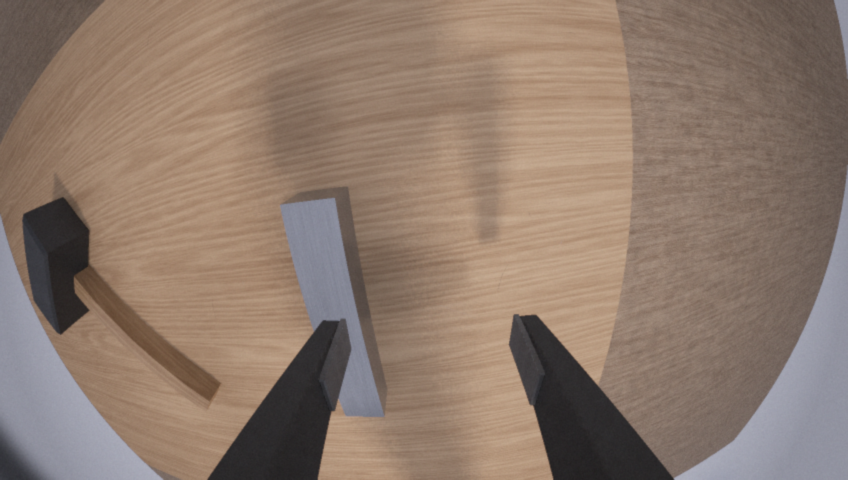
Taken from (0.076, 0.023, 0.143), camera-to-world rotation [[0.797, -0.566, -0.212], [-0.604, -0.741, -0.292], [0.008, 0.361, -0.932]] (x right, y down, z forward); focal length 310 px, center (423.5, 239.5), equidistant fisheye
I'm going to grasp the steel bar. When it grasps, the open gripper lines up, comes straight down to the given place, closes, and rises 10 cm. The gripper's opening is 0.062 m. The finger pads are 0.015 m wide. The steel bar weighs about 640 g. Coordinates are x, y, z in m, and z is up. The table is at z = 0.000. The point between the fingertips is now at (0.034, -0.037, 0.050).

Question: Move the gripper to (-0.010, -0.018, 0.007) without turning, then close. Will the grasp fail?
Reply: No
